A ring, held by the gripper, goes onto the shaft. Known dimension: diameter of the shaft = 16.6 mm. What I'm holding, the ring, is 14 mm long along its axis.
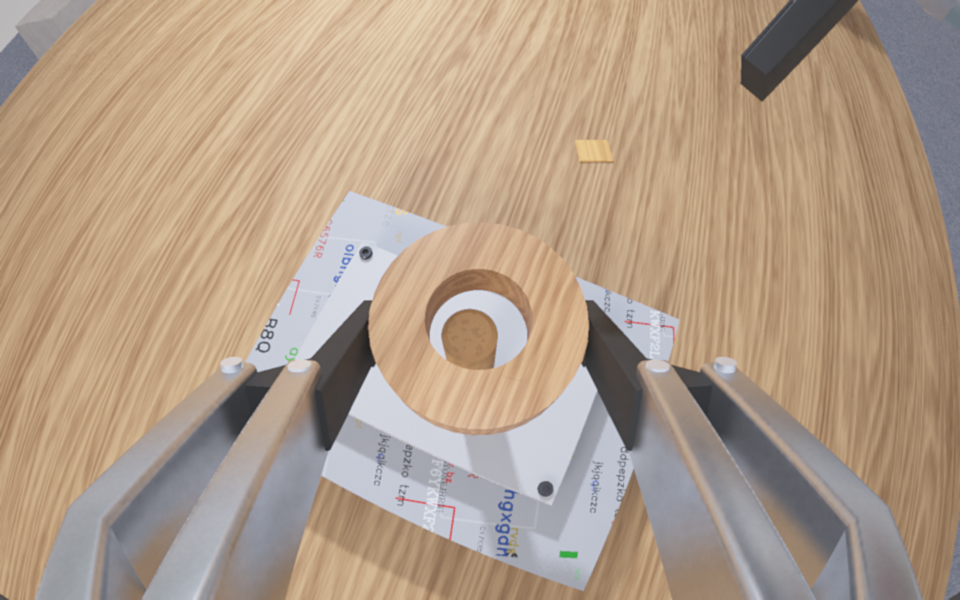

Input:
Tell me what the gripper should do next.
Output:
It's lined up and straight, so push it straight on.
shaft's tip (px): (469, 332)
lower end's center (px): (478, 335)
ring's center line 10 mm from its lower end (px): (478, 322)
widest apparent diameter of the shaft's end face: 44 px
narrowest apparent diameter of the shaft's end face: 41 px
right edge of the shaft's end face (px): (491, 332)
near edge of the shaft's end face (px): (469, 354)
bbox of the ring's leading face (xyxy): [380, 247, 577, 435]
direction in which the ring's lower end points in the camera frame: [0.00, 0.39, 0.92]
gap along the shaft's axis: 4.5 mm
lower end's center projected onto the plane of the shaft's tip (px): (478, 340)
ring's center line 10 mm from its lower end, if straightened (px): (478, 322)
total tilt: 0°
